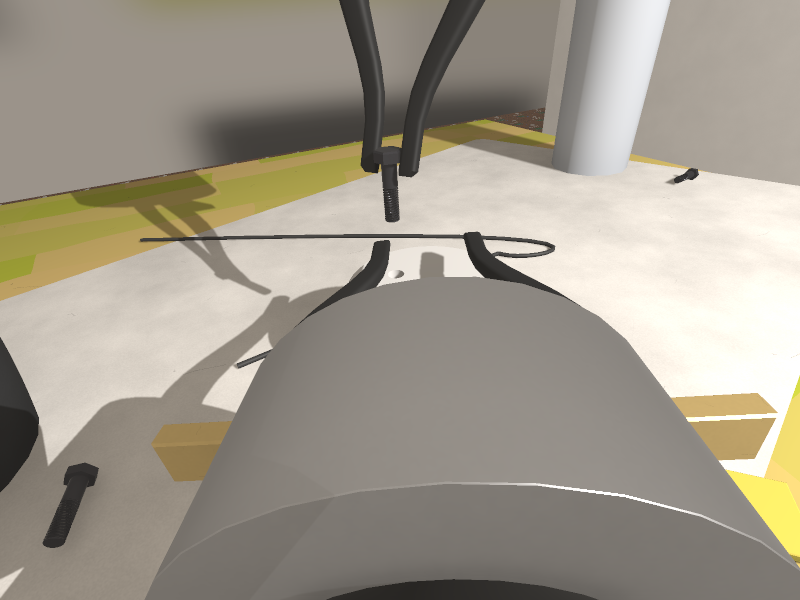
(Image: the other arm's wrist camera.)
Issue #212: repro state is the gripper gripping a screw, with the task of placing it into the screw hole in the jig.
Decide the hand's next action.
It's lined up and straight, so push it straight in.
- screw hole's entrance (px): (396, 274)
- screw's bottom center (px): (392, 219)
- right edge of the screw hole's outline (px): (404, 273)
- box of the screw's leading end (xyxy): [385, 216, 399, 222]
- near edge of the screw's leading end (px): (392, 222)
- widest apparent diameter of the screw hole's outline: 17 px
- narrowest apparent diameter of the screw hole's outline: 8 px
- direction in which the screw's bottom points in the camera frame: [0.06, 0.82, 0.57]
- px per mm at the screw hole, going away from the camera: 1.2
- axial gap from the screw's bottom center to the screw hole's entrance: 25 mm
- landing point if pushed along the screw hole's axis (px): (396, 273)
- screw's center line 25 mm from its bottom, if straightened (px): (388, 154)
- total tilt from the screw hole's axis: 0°
